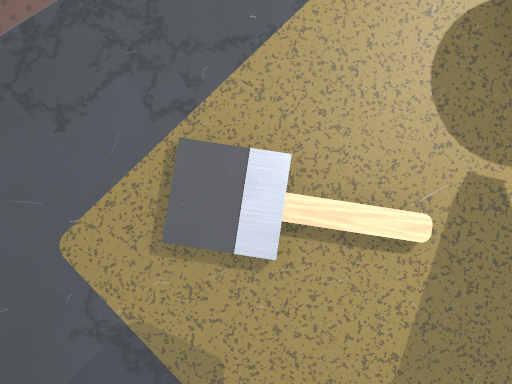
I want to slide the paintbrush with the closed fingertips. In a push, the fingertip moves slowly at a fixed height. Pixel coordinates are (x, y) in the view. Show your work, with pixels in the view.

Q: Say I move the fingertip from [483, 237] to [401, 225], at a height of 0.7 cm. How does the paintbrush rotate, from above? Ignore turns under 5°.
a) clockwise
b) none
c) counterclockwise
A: Center of mass: [268, 204]
The line of the push goes through the center of mass.
That leaves almost no lever to turn it.
Answer: b
